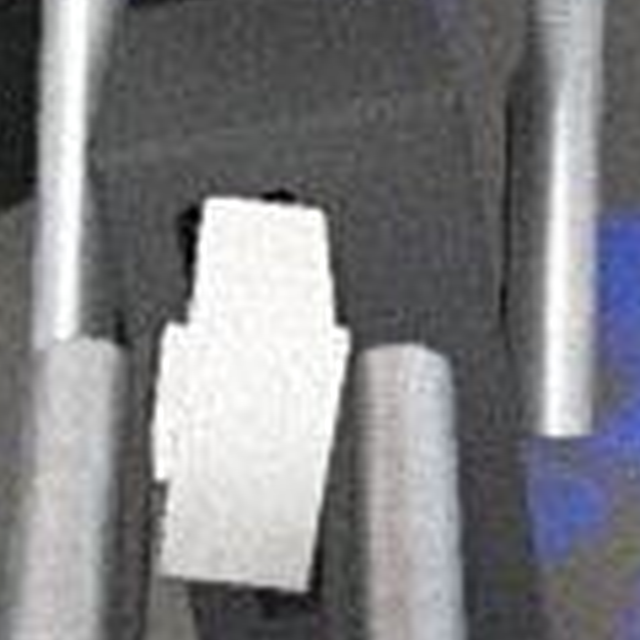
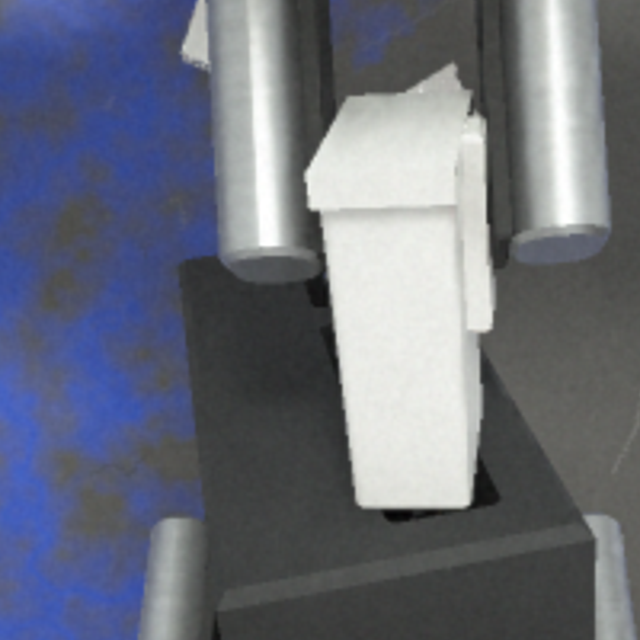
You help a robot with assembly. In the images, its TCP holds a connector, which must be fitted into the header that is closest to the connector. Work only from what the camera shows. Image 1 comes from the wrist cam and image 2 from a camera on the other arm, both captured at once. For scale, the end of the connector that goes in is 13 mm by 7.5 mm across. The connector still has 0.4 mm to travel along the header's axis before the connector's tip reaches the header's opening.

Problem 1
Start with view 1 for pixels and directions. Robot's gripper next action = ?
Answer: Roll the connector 19° counterclockwise, as seen from its rear end. Then push it straight in.

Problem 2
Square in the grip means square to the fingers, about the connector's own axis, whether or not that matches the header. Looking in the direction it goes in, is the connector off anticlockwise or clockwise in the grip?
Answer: clockwise

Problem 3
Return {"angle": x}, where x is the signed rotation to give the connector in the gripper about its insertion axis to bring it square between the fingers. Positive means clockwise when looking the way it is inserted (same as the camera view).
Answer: {"angle": -6}

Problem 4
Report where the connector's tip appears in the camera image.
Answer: (252, 298)

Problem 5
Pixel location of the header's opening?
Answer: (252, 296)

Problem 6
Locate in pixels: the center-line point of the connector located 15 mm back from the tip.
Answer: (251, 399)

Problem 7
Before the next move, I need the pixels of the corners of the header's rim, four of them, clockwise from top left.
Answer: (171, 210), (294, 188), (331, 379), (213, 400)

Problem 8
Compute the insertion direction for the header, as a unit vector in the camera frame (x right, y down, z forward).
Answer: [-0.03, -0.35, 0.94]

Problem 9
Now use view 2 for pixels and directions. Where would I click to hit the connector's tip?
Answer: (422, 455)

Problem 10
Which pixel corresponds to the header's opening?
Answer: (422, 460)

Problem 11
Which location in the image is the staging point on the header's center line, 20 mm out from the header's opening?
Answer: (400, 180)

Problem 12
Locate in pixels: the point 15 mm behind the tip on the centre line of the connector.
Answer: (406, 252)

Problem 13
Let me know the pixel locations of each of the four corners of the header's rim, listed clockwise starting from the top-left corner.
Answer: (351, 422), (454, 404), (503, 503), (386, 525)

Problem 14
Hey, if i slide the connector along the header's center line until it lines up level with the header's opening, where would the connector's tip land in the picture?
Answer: (423, 460)

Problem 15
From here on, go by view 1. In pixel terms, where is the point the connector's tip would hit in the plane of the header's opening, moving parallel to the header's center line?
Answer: (252, 295)

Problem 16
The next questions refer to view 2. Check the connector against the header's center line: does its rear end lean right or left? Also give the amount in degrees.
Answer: 0°

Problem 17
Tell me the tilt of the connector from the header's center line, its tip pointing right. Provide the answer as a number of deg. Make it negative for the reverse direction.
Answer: 0
